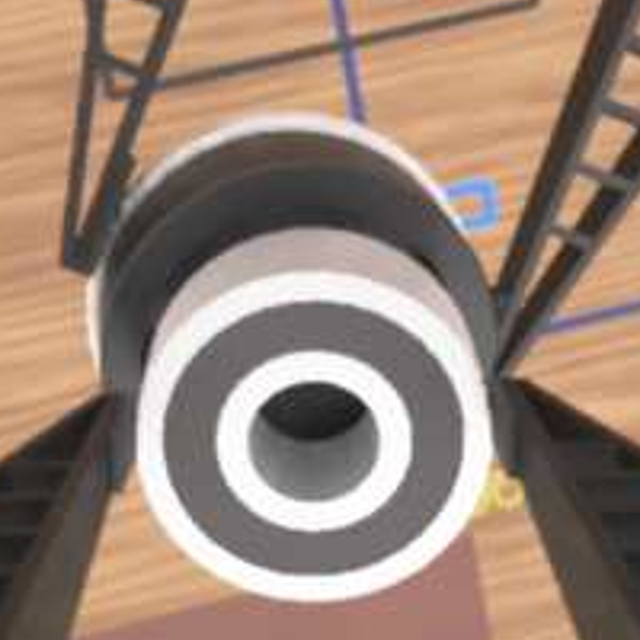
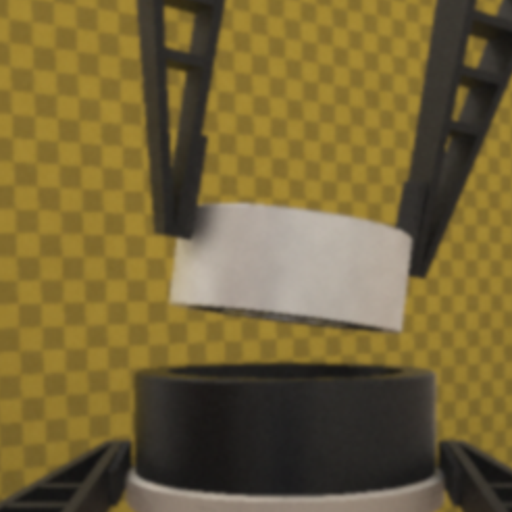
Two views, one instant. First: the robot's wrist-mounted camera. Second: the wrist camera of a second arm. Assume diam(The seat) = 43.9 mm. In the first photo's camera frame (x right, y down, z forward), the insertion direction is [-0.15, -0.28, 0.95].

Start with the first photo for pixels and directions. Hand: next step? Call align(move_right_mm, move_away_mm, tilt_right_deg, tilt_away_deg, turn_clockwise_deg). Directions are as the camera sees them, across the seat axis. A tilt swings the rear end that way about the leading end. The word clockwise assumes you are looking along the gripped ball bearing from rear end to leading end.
align(0.0, 0.0, 7, 2, 0)
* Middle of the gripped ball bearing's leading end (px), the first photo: (312, 384)
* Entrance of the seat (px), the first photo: (302, 357)
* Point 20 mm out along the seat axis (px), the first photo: (324, 418)
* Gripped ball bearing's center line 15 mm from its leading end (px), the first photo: (313, 434)
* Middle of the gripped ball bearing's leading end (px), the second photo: (285, 318)
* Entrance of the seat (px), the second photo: (285, 370)
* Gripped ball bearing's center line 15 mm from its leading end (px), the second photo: (294, 238)
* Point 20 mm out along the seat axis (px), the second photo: (285, 262)
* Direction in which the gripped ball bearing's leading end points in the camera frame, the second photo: [-0.12, 0.99, -0.03]
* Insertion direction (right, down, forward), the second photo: [0.00, 1.00, 0.02]
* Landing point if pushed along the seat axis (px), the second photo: (285, 370)
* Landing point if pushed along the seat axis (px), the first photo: (302, 357)
